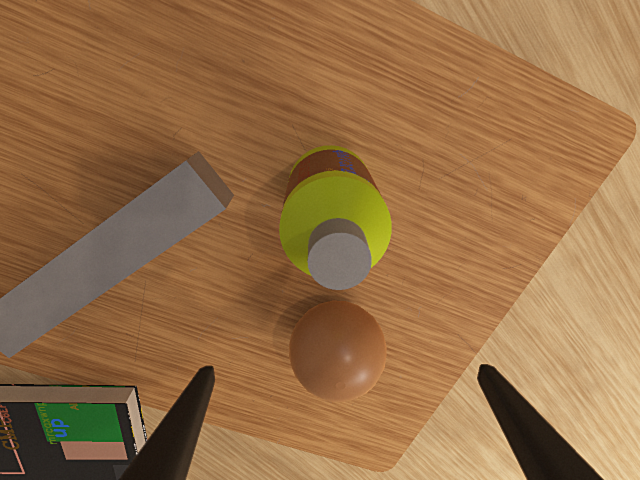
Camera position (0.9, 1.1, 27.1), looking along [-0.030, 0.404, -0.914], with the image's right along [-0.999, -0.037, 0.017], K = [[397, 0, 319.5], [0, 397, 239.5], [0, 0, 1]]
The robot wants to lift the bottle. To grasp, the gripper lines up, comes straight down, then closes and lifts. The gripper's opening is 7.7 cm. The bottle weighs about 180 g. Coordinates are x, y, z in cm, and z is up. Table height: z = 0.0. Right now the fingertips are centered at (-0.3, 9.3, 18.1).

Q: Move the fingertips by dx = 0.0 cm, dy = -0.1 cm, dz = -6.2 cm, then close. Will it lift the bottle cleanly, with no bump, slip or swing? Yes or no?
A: No
